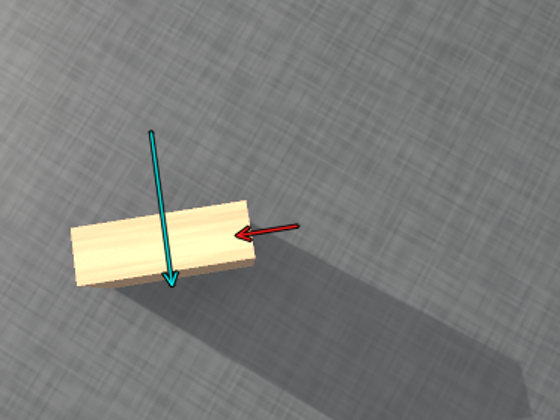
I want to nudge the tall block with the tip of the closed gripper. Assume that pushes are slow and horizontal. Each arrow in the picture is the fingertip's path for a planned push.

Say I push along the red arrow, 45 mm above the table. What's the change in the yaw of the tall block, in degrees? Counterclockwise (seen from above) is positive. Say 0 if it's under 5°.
0
